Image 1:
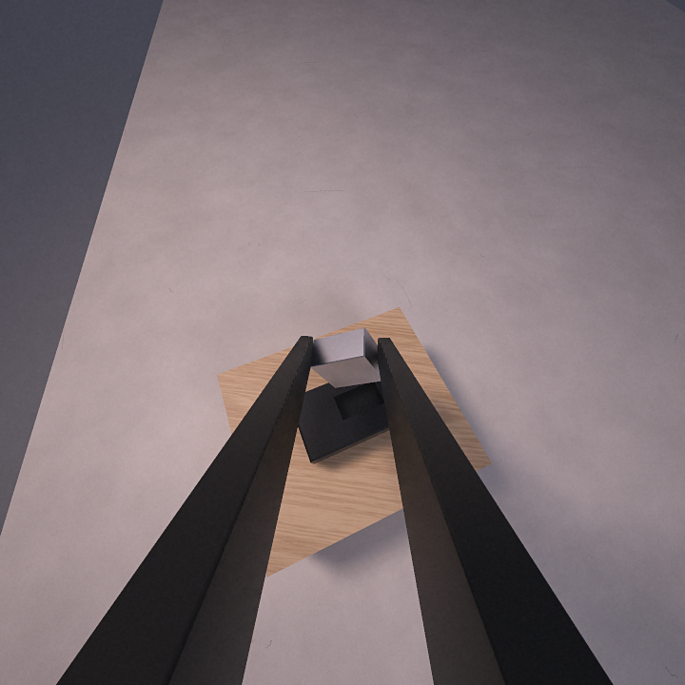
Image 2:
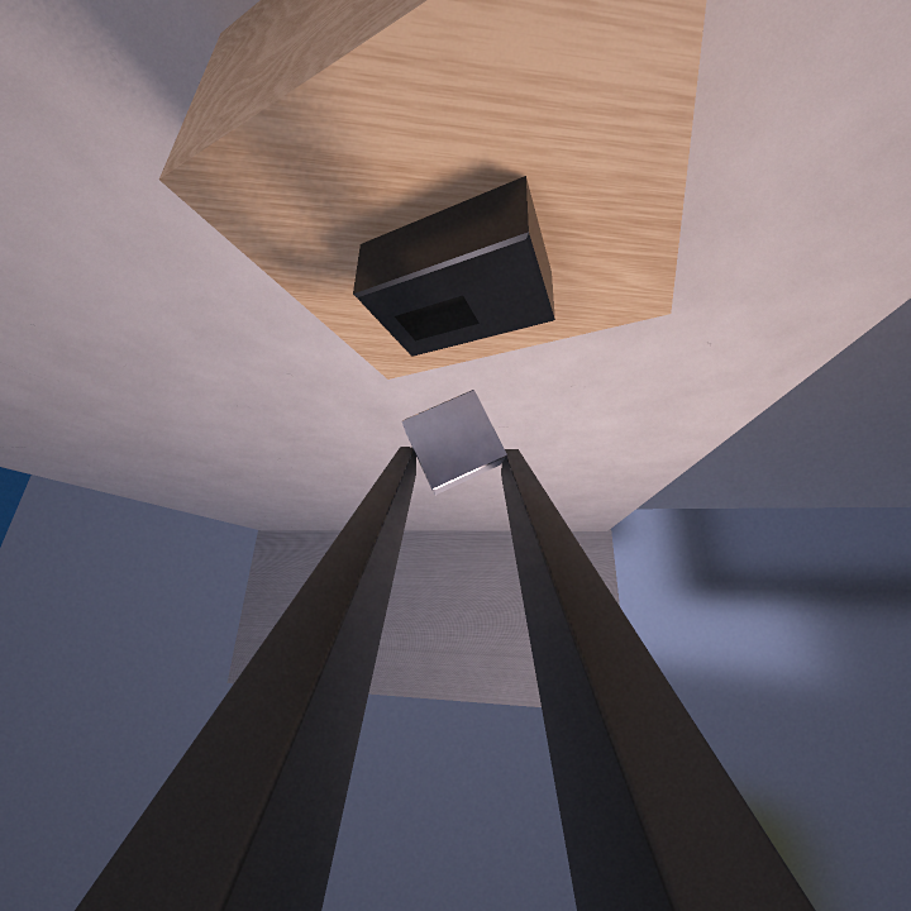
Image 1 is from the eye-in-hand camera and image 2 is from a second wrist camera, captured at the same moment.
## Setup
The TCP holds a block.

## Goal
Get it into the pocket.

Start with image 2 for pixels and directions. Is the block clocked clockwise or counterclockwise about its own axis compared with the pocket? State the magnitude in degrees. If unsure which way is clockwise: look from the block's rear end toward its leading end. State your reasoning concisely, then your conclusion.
Across its leading end, its midline runs from (404, 426) to (471, 397)
Matched to the pocket, that would run from (409, 429) to (469, 392)
So it's rolled about 24° clockwise
Answer: clockwise, 24°
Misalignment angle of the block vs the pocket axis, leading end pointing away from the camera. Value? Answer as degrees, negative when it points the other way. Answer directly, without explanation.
-6
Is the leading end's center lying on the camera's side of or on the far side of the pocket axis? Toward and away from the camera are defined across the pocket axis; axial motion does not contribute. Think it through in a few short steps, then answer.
Image 2: leading end at (438, 411), pocket at (437, 320)
Image 1: leading end at (359, 371), pocket at (358, 399)
Let g be the gap along the axis, d the offset away from image 2's camera, and s the offset to the right in image 2
s ≈ 2.0 mm
In image 2 it looks 29.2 mm out along the axis: 0.77 g + 0.63 d - 0.01 s = 29.2
In image 1 it looks 13.4 mm out along the axis: 0.25 g + 0.96 d - 0.15 s = 13.4
Solving: g = 33.4 mm, d = 5.6 mm
Answer: far side
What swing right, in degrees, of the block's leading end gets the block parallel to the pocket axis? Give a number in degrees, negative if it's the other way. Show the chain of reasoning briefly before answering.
Leading end at (438, 411)
20 mm back along its center line: (463, 464)
If it were straight, that would be at (435, 467)
The difference has a component of 28.2 px right
At about 3.08 px/mm, that's 28.2 / 3.08 = 9.2 mm
Its rear end leans asin(9.2 / 20) = 27° that way, so its leading end points left
Answer: 27
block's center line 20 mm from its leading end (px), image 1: (341, 352)
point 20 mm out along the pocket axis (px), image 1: (361, 390)
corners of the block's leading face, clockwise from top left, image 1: (337, 363), (383, 355), (383, 380), (336, 387)
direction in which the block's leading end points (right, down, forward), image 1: [0.44, 0.50, 0.75]
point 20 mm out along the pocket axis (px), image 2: (434, 368)
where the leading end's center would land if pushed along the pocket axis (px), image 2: (442, 331)
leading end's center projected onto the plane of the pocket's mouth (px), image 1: (356, 389)
